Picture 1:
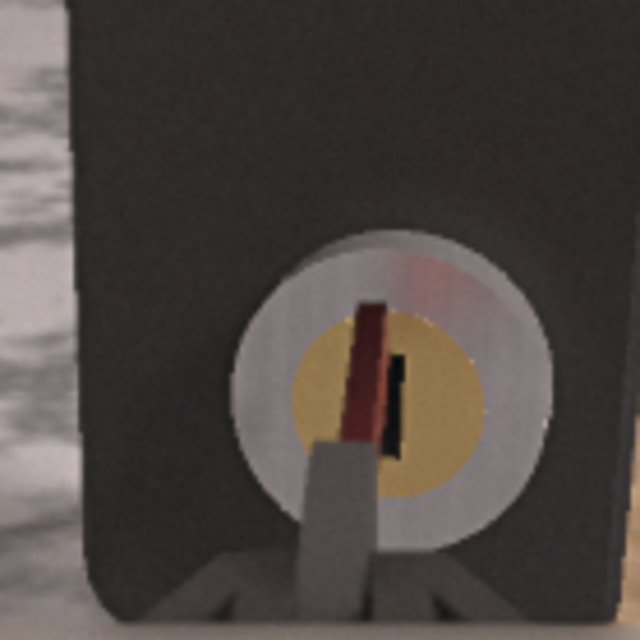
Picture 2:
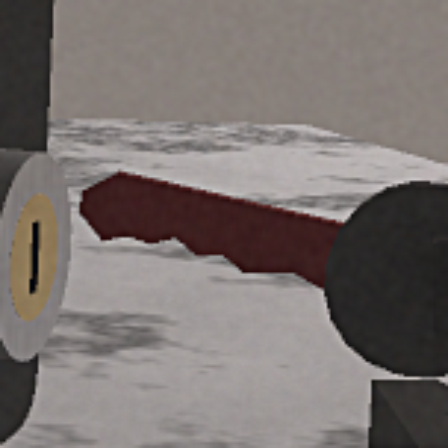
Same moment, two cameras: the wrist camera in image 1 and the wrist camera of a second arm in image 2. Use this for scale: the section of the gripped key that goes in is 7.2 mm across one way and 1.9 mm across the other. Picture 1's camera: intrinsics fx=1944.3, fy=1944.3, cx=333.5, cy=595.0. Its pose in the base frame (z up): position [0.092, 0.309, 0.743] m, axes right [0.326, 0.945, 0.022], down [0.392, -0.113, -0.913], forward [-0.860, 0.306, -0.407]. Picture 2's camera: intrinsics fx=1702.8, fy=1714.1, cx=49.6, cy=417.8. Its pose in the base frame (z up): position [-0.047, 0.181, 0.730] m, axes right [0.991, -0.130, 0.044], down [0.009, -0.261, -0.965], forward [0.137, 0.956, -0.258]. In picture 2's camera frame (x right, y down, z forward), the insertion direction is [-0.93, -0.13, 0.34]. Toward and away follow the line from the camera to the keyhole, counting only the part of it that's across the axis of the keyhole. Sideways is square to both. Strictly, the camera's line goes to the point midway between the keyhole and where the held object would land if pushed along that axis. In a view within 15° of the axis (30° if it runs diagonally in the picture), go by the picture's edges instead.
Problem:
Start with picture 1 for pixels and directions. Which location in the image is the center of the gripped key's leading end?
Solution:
(374, 334)
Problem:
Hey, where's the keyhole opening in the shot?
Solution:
(387, 406)
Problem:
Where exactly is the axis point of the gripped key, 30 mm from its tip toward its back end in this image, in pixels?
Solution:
(345, 582)
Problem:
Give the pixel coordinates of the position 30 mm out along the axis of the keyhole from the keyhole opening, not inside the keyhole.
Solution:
(304, 579)
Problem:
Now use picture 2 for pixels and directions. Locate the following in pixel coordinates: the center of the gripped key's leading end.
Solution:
(82, 200)
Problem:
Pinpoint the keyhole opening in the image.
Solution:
(34, 257)
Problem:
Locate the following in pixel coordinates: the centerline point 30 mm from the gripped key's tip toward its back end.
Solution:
(373, 268)
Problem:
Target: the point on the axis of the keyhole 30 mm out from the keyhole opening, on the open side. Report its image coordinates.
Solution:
(319, 289)
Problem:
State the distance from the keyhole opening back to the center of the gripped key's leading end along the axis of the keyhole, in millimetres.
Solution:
5 mm
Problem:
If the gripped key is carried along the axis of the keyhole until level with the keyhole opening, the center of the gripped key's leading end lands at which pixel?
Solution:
(35, 195)
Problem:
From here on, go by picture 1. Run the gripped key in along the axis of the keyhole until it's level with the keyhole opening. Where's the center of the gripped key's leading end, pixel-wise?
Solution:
(386, 313)
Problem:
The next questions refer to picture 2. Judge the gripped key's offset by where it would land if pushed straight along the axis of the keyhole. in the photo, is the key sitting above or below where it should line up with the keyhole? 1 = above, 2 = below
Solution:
1
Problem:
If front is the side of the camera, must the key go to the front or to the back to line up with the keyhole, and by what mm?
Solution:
To the back, 1 mm.
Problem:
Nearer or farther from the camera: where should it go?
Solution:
farther
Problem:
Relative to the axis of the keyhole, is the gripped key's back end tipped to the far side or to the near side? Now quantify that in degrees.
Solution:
Far side, 8°
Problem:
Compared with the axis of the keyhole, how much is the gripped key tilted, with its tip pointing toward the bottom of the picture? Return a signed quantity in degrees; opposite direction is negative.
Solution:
-7
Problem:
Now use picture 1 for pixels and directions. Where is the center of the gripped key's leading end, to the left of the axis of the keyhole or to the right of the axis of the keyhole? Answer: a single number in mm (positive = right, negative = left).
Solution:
-3
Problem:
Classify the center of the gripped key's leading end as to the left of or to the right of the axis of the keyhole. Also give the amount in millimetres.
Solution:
Left, 3 mm
